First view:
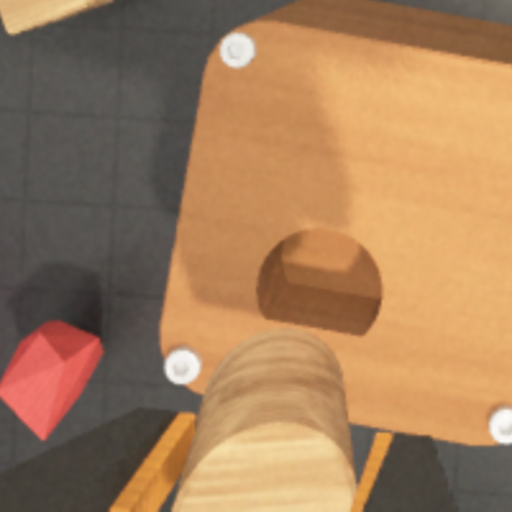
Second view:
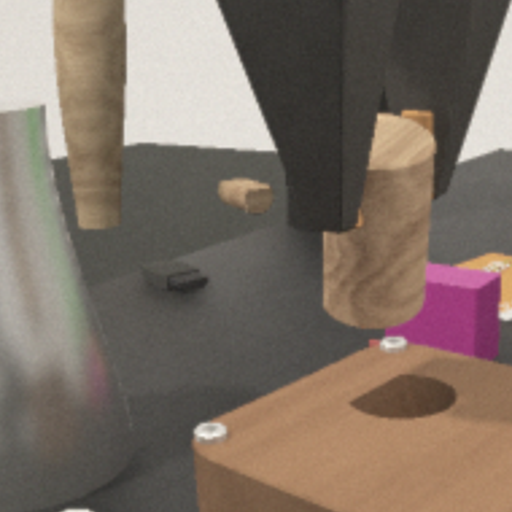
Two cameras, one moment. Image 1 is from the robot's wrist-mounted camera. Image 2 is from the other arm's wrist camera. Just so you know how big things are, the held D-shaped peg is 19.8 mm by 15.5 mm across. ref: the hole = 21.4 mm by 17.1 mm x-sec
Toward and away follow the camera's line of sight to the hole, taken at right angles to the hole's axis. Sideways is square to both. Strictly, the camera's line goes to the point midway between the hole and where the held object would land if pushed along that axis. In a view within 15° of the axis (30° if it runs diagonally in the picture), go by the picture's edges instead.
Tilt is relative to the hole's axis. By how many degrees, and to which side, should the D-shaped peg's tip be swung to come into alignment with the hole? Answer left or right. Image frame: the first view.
10 degrees, right
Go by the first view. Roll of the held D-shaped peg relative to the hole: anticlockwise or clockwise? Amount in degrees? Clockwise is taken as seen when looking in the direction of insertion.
anticlockwise, 5°
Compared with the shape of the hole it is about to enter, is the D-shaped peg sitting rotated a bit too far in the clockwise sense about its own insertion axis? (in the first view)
No
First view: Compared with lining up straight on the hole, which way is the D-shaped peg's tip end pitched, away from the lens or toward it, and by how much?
Away from the lens, 18°
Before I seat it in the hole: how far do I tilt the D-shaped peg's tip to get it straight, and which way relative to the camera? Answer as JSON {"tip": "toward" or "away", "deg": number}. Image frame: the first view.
{"tip": "toward", "deg": 18}
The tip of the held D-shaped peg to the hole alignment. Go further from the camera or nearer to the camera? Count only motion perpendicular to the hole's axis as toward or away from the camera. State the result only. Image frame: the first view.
nearer
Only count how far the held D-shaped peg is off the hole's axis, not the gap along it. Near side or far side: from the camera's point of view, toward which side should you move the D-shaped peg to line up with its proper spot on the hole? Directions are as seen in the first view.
Near side
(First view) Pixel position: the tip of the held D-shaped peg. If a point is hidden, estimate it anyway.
(274, 398)
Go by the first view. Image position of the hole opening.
(319, 290)
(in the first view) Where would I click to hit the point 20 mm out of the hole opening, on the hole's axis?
(279, 358)
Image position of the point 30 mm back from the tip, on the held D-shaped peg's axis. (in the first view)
(266, 504)
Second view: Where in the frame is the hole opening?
(401, 395)
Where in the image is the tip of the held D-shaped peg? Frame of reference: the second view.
(372, 298)
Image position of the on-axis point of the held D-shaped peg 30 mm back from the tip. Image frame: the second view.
(376, 161)
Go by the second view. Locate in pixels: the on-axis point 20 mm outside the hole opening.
(402, 297)
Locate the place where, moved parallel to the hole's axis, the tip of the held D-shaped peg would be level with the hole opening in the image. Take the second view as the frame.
(372, 387)
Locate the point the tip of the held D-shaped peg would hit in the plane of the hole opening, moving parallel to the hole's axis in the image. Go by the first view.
(312, 330)
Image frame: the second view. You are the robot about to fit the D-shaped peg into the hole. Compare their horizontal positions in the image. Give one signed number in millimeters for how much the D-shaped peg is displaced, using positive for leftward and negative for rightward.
+5.7 mm
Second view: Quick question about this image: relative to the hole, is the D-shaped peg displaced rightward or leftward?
It's displaced leftward.
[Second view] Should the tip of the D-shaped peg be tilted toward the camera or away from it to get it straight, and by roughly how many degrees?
Toward the camera, 20°
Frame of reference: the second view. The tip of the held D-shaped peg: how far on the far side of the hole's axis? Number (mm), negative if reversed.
4.0
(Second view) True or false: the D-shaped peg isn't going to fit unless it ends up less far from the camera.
True
